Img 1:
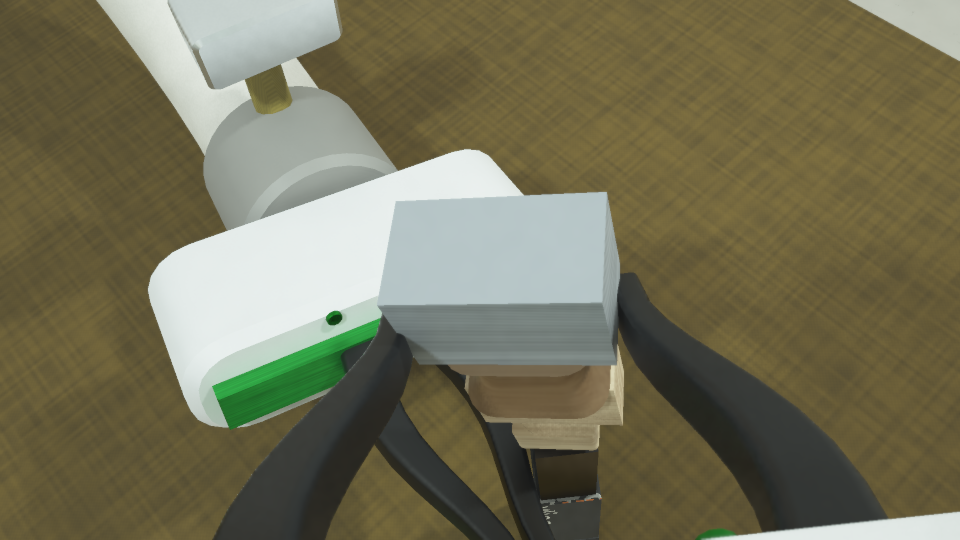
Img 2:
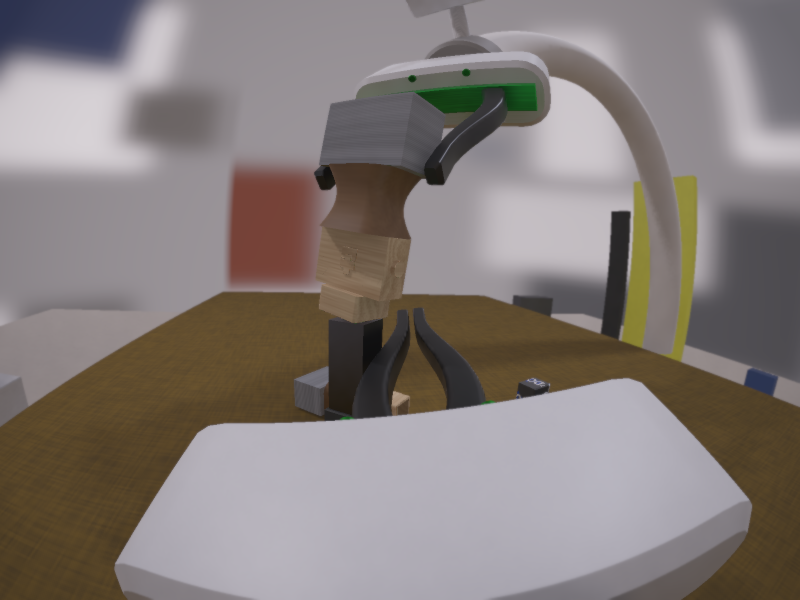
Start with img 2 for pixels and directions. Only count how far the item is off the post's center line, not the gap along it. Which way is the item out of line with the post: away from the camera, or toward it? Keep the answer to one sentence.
It is out of line toward the camera.

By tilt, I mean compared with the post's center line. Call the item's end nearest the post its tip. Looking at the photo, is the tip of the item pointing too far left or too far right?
It's pointing too far left.

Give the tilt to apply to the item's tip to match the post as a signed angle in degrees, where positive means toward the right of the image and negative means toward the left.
+6°

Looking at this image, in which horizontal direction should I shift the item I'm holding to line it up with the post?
To the right.

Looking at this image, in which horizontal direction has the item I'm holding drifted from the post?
To the left.

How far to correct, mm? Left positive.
-1 mm

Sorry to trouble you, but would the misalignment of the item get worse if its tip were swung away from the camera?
Yes
